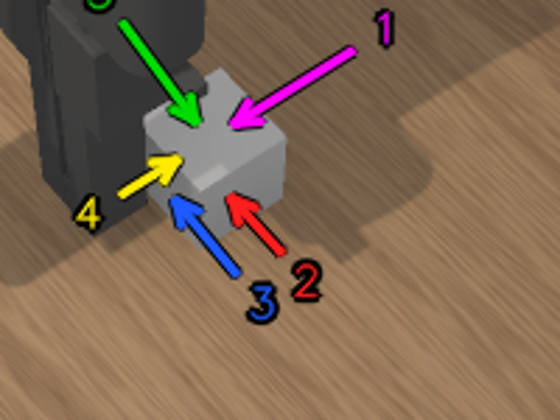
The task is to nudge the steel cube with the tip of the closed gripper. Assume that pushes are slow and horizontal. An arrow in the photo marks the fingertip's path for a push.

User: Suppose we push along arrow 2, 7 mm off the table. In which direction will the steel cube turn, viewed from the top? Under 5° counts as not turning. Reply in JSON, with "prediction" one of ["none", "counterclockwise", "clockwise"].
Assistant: {"prediction": "none"}
